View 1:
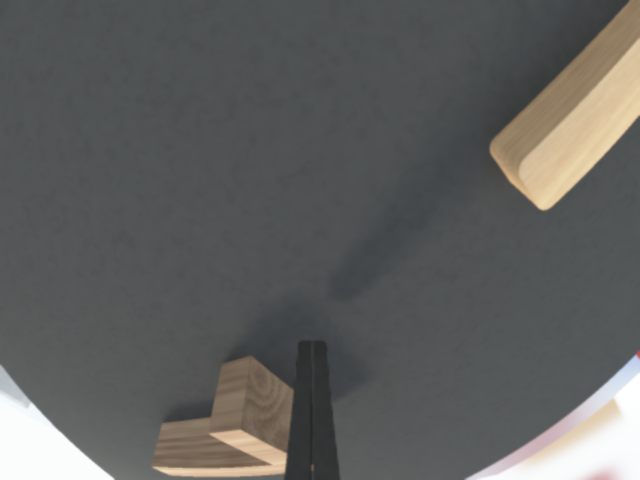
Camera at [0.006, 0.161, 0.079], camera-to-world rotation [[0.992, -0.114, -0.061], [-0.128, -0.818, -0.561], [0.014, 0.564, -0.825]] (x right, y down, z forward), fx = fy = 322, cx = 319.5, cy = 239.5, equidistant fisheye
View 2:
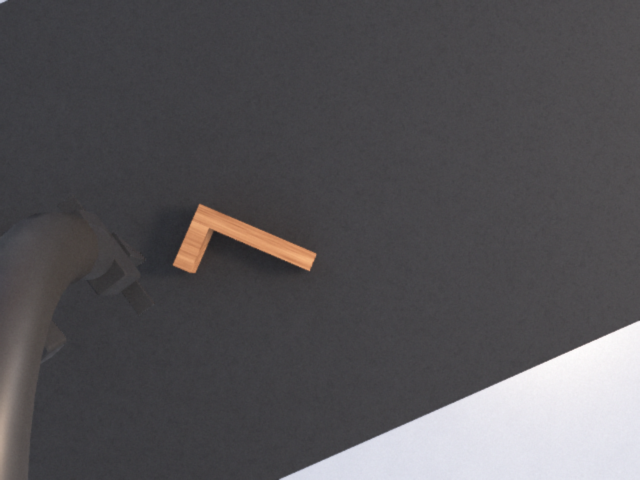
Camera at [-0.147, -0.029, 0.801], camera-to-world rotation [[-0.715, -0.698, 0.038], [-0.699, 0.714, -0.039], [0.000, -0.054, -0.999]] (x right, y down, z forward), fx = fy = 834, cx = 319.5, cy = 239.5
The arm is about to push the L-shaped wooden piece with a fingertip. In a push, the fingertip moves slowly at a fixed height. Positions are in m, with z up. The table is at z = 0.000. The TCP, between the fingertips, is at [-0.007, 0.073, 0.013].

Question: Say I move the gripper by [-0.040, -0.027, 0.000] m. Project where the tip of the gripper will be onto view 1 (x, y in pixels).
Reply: [228, 388]

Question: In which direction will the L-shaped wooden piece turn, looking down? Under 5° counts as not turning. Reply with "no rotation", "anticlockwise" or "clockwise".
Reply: anticlockwise

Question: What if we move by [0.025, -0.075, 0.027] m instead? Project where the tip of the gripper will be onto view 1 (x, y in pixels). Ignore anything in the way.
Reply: [387, 470]

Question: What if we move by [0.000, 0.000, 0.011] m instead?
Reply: [312, 373]
